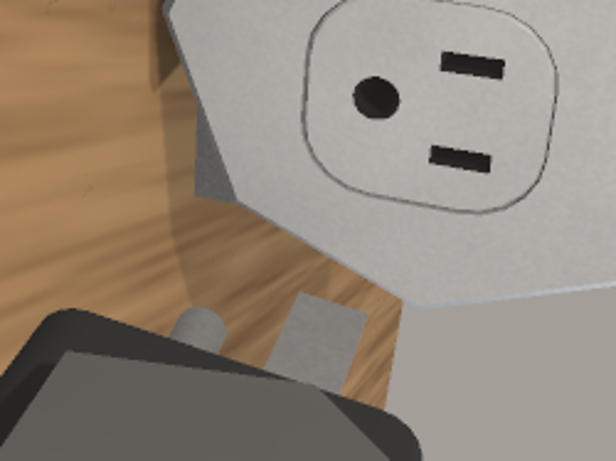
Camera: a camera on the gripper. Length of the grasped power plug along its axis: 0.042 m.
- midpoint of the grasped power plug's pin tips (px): (263, 346)
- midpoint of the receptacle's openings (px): (423, 106)
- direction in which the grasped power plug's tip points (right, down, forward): [0.37, -0.39, 0.84]
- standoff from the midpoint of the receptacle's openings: 56 mm
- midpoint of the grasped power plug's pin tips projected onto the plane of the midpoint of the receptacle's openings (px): (393, 108)
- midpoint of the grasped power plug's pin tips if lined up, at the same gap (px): (302, 347)

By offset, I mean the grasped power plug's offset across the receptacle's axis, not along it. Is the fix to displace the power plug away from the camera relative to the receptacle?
No

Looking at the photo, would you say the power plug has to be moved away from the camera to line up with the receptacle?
No

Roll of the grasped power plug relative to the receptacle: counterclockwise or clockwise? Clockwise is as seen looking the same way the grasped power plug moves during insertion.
clockwise

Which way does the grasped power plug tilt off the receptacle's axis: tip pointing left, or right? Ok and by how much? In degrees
left, 2 degrees
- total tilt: 3 degrees
